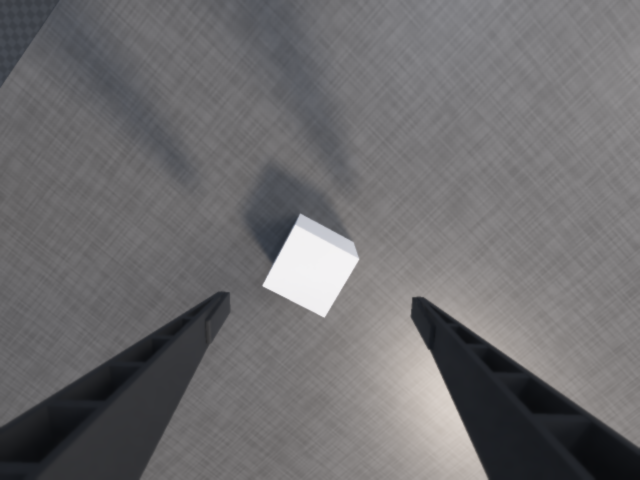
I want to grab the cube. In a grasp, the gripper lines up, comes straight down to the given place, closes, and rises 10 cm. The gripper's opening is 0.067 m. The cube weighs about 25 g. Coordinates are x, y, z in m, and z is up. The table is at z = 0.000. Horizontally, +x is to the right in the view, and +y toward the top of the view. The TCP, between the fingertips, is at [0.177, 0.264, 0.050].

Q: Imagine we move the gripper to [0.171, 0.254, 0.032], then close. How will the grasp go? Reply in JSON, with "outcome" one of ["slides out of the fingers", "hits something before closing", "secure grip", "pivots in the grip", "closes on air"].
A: {"outcome": "closes on air"}
